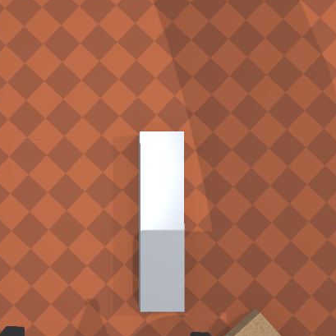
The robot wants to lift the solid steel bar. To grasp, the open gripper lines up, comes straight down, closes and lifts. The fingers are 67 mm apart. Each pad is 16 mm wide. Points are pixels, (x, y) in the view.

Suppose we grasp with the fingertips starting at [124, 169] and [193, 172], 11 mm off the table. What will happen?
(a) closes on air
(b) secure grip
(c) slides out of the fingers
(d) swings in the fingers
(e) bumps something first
d
